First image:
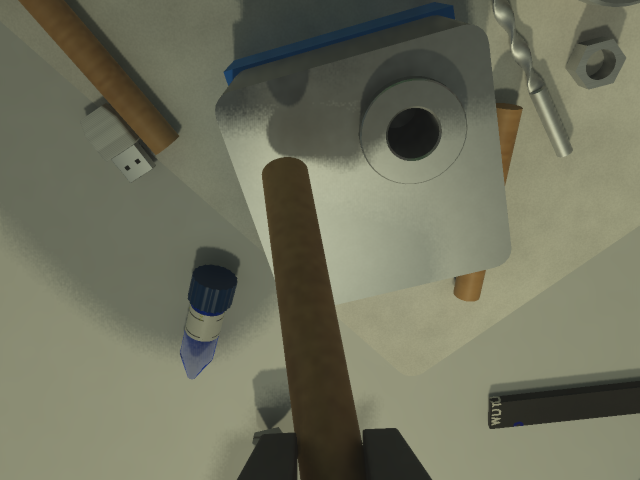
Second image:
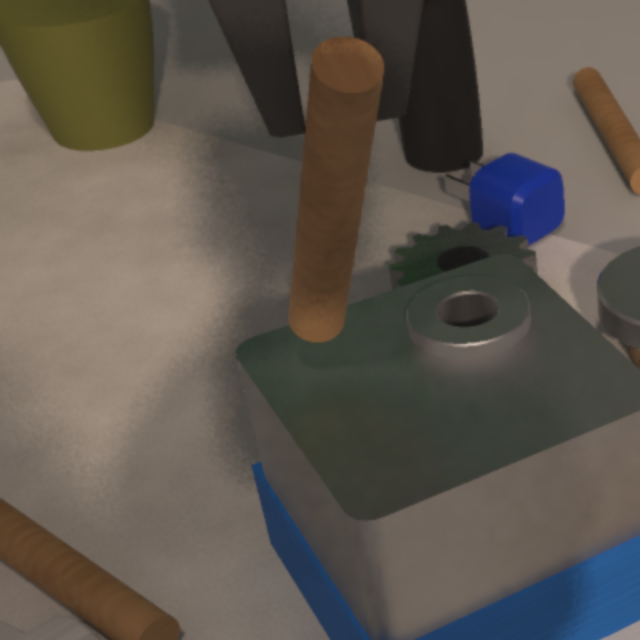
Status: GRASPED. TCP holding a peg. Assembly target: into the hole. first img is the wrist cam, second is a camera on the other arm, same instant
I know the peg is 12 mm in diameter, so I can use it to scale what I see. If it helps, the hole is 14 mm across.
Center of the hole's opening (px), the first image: x=413, y=134
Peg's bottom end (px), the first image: x=285, y=173
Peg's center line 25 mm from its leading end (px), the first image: x=298, y=253
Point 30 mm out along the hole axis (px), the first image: x=439, y=171
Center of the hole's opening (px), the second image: x=468, y=308
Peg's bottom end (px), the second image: x=316, y=318
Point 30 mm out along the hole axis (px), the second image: x=455, y=197
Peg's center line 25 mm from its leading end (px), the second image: x=324, y=258
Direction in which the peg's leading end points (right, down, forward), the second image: [-0.28, 0.47, 0.84]
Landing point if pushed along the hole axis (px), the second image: x=323, y=354
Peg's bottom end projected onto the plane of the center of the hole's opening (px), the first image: x=286, y=161
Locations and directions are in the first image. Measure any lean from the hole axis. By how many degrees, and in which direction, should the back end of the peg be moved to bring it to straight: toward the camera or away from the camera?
29°, toward the camera
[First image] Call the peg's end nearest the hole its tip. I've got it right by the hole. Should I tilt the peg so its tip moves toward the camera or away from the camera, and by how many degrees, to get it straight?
Tip away from the camera, 29°
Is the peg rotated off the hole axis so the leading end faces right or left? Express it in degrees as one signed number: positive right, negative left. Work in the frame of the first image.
-1
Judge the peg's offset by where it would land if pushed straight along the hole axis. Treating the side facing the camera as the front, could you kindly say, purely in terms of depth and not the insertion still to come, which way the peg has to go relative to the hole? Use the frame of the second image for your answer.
Toward the back
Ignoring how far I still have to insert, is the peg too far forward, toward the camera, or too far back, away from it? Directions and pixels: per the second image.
It's too far forward.
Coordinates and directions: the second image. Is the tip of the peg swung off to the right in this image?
No.
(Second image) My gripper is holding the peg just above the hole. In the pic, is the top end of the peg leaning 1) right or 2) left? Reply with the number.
1
